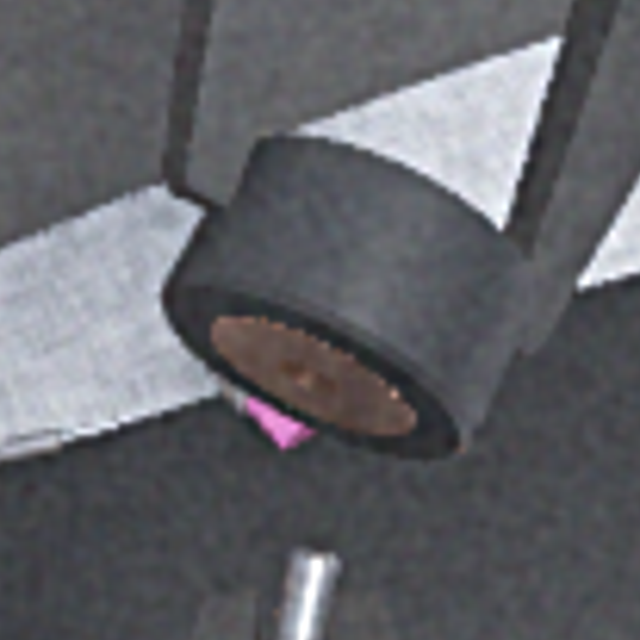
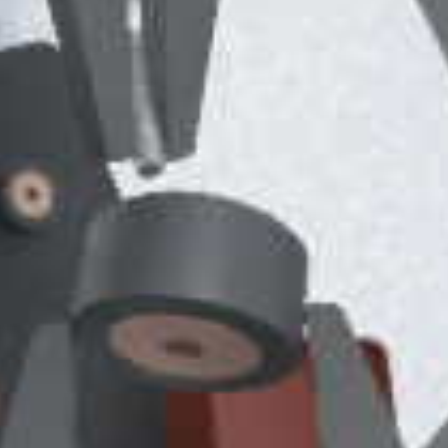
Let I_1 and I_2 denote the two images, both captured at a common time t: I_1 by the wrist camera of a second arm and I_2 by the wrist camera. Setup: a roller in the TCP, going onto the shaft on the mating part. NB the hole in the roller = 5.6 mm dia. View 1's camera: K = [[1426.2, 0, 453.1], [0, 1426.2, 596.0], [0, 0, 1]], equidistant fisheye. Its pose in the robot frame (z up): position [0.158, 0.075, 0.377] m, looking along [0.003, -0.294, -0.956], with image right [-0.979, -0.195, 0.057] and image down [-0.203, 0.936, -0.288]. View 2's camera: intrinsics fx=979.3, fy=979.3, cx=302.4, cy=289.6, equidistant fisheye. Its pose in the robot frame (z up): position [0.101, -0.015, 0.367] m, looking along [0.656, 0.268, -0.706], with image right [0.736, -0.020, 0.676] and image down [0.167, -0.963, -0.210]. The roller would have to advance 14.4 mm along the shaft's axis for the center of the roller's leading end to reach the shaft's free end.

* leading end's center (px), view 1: (309, 378)
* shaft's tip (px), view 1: (315, 552)
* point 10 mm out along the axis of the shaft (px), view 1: (338, 438)
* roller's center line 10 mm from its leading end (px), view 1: (360, 281)
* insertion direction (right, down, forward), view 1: [-0.20, 0.98, 0.06]
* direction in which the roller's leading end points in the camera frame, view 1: [-0.41, 0.89, -0.21]
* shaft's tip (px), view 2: (151, 171)
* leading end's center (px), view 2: (199, 248)
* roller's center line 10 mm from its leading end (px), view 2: (188, 315)
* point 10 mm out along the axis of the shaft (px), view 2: (163, 227)
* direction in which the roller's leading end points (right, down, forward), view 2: [0.09, -0.89, 0.46]
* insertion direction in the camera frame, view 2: [-0.25, -0.83, 0.50]
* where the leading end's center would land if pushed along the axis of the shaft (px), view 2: (179, 165)
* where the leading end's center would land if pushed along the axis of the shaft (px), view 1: (275, 545)

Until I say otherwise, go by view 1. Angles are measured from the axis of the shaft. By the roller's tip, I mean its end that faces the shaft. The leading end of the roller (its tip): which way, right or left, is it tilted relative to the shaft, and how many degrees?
Left, 14.3°

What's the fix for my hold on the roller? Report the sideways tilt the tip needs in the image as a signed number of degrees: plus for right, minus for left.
14.3°

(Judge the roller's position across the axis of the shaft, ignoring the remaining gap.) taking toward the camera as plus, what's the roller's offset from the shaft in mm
+2.1 mm

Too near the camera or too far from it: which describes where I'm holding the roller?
Too near the camera.

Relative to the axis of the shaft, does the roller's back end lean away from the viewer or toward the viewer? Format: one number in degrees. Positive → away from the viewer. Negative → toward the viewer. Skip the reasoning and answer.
14.4

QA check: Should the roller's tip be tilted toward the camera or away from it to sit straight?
The tip should be tilted 14.4° away from the camera.
